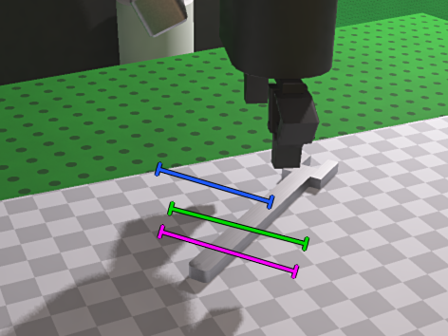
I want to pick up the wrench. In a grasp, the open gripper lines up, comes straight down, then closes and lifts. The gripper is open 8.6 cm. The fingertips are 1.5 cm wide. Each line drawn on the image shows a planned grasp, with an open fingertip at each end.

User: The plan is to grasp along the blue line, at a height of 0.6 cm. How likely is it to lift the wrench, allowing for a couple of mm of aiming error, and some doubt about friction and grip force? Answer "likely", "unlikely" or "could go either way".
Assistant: unlikely
